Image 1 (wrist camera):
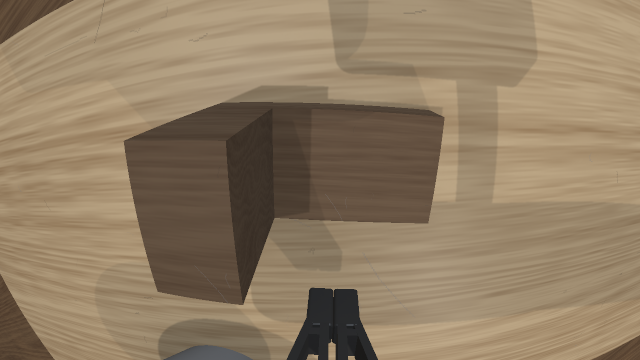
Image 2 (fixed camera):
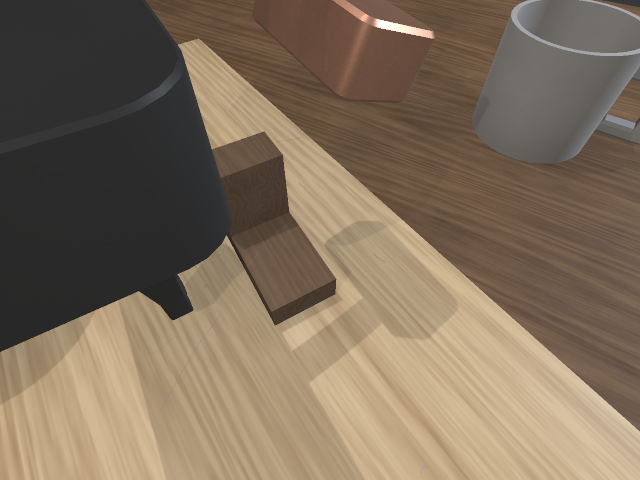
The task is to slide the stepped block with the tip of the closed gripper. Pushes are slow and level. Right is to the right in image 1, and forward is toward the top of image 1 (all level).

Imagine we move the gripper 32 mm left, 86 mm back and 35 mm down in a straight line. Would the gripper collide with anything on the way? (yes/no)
yes
